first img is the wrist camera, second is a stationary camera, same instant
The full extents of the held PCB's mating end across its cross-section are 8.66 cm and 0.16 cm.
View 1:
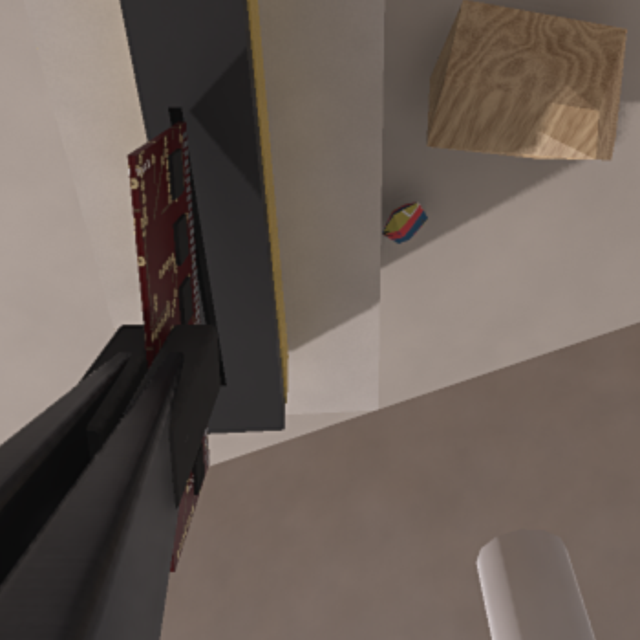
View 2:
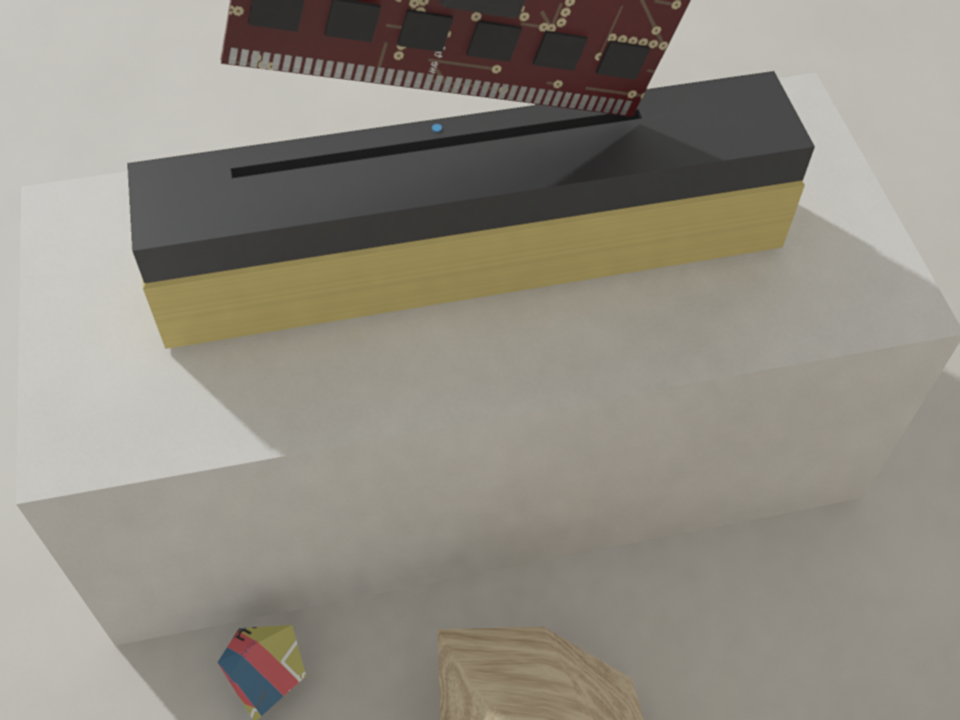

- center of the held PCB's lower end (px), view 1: [195, 304]
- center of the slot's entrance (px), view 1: [201, 266]
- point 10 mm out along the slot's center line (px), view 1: [196, 291]
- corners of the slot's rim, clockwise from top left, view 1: [168, 110], [182, 110], [226, 383], [216, 384]
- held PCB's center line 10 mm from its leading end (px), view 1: [186, 322]
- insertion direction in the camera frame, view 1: [-0.06, -0.57, 0.82]
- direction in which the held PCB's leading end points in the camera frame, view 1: [0.00, -0.30, 0.96]
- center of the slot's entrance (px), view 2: [440, 142]
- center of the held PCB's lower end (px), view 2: [440, 90]
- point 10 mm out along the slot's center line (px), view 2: [440, 107]
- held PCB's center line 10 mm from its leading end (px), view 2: [454, 48]
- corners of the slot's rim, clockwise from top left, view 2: [234, 167], [635, 109], [639, 119], [235, 178]
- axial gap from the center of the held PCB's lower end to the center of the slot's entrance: 14.8 mm
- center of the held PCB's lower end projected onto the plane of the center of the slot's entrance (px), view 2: [441, 144]
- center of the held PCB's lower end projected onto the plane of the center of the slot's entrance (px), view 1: [203, 266]

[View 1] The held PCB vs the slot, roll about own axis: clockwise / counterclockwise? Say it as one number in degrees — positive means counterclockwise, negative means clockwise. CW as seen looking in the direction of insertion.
-1

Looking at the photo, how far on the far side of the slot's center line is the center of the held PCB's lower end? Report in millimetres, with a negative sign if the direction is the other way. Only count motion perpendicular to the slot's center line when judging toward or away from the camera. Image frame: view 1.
-0.1

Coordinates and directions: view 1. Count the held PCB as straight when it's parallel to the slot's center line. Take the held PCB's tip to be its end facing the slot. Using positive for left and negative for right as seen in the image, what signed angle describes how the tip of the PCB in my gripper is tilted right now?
-8°

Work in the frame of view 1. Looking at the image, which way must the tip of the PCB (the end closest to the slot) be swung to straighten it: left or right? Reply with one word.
left

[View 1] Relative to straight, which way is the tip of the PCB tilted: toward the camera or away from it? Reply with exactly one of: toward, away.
away

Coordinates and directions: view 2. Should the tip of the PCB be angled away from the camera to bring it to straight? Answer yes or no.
yes

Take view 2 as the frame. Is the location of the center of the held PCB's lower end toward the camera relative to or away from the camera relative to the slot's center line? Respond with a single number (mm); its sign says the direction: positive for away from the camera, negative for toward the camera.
-0.4
